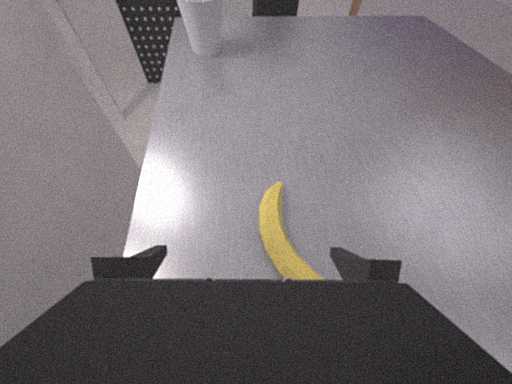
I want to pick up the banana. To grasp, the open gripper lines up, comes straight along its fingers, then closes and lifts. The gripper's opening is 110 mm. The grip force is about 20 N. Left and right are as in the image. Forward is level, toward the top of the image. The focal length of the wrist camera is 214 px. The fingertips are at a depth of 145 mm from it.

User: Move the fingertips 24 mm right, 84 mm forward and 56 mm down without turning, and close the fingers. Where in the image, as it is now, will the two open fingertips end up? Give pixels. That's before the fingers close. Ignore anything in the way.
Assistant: (222, 192) and (320, 193)

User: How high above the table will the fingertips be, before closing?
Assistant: 26 mm

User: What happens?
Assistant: The fingers miss it, and close on air.

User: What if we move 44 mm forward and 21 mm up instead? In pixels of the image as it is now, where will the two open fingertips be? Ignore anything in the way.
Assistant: (172, 178) and (327, 181)

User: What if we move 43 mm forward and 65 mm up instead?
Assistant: (148, 129) and (352, 134)

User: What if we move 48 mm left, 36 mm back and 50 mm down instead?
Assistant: (113, 315) and (256, 316)

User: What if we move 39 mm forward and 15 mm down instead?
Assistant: (183, 208) and (315, 210)
